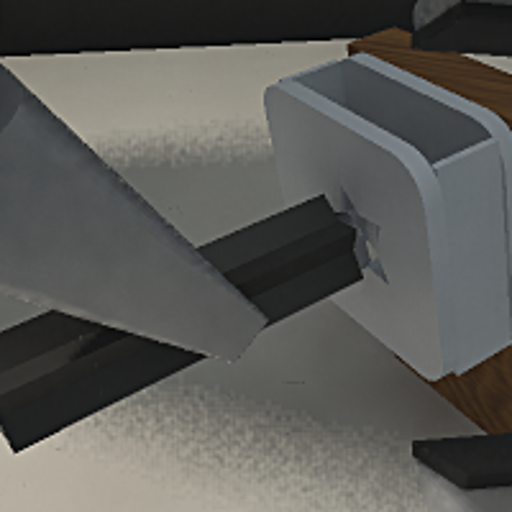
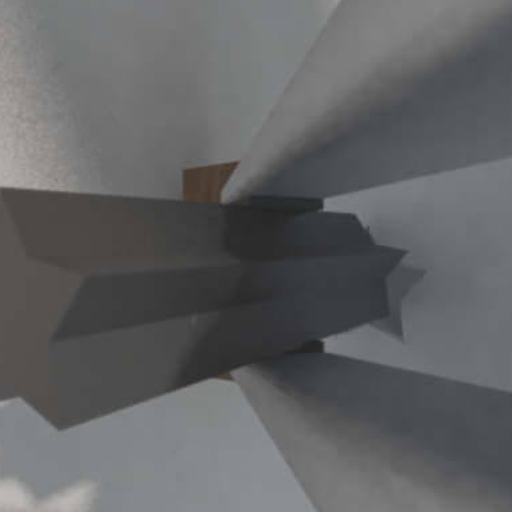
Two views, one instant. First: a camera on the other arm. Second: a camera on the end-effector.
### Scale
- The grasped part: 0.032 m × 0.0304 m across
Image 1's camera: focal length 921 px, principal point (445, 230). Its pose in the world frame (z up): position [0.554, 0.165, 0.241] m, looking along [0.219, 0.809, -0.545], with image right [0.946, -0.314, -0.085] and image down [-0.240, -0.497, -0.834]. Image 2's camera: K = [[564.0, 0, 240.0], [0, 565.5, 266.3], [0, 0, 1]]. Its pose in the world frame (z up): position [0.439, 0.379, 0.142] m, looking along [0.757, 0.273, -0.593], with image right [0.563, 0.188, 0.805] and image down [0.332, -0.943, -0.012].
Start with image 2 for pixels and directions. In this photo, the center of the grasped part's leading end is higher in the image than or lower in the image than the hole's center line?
higher
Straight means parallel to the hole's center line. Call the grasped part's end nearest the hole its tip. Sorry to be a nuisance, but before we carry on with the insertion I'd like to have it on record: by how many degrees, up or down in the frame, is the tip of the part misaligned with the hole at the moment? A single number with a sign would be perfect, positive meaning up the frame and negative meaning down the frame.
+3°
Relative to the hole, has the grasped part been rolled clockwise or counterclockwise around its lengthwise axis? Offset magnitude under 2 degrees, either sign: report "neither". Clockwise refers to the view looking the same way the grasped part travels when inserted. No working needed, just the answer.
neither
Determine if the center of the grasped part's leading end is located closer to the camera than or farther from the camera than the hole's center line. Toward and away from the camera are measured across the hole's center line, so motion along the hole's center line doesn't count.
farther
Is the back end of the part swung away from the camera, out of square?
No
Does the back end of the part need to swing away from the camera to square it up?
Yes
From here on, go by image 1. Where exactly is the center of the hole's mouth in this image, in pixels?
(357, 237)
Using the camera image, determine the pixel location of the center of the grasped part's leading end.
(337, 239)
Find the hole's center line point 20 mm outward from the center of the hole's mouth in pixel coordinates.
(307, 261)
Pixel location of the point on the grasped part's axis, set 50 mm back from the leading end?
(207, 299)
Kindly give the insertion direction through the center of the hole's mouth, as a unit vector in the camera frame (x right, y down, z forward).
[0.79, -0.39, 0.48]
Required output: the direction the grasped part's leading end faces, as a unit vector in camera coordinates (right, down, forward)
[0.76, -0.38, 0.53]
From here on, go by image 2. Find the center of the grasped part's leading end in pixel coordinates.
(357, 269)
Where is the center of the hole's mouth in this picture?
(368, 289)
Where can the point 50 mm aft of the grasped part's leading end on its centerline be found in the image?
(272, 280)
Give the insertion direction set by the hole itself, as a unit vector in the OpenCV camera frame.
[0.59, 0.00, 0.80]
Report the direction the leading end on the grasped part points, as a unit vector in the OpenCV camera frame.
[0.56, -0.05, 0.83]
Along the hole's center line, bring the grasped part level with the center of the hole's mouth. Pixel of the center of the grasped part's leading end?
(363, 269)
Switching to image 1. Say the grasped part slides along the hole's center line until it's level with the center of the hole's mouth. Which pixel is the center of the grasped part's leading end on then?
(348, 234)
